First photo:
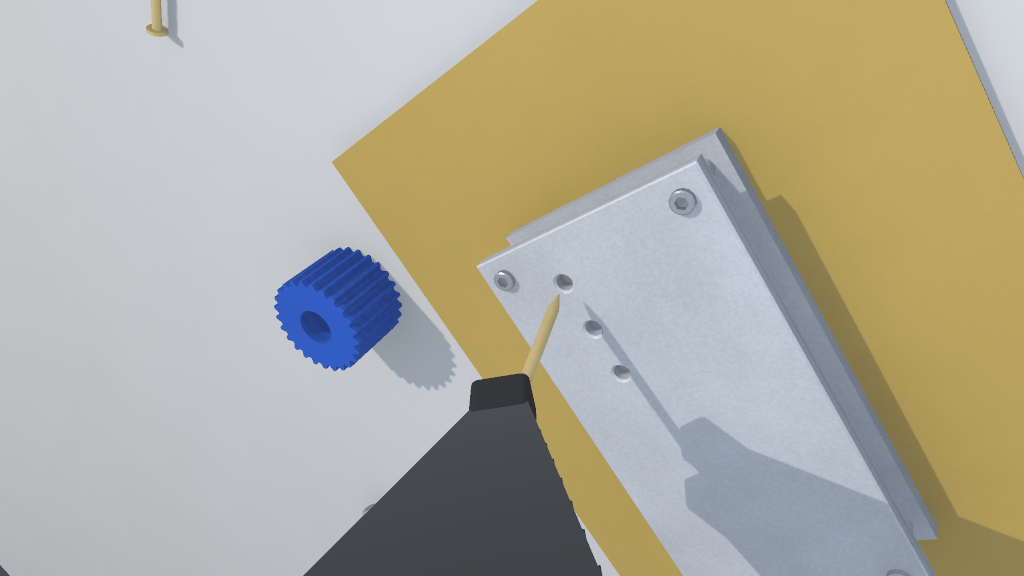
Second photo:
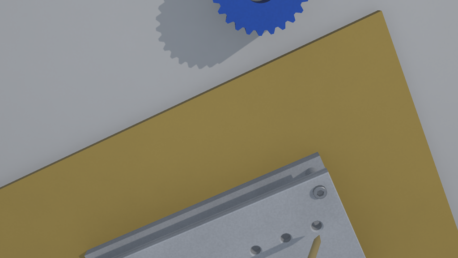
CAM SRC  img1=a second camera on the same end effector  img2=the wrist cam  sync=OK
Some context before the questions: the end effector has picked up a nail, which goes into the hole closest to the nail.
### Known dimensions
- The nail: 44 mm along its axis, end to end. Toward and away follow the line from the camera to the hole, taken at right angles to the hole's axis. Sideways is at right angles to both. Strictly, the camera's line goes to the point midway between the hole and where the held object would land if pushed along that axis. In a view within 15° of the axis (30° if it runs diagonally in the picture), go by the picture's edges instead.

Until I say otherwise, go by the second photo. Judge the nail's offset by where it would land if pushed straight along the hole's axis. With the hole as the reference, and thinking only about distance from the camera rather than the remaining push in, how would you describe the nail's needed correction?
Closer to the camera
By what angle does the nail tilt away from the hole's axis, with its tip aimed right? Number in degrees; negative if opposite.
+20
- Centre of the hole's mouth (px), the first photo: (563,283)
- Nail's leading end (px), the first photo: (558,294)
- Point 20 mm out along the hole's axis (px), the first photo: (522,335)
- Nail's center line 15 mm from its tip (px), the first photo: (535,354)
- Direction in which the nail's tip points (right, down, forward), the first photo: [0.34, -0.77, 0.53]
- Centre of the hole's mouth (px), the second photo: (316,226)
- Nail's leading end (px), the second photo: (319,235)
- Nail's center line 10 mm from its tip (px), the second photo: (313,251)
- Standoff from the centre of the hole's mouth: 4 mm
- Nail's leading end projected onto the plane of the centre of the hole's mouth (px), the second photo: (316,228)
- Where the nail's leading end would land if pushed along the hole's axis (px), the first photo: (567,284)
